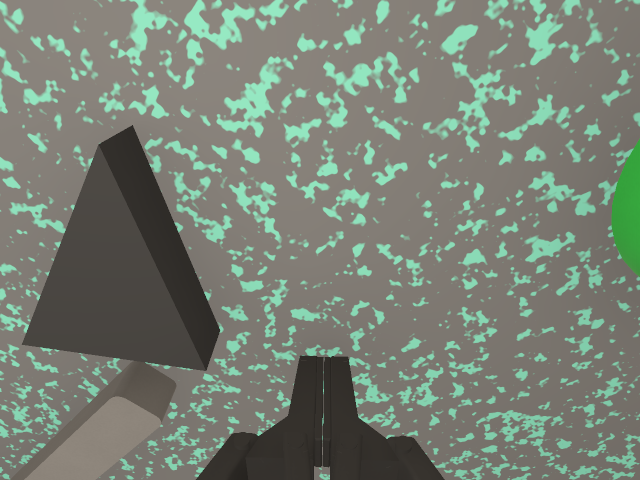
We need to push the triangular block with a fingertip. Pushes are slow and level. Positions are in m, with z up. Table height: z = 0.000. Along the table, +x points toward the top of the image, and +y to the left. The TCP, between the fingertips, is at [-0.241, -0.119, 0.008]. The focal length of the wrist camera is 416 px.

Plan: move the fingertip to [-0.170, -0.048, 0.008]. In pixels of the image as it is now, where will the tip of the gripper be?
[77, 185]

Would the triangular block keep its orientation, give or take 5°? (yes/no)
no
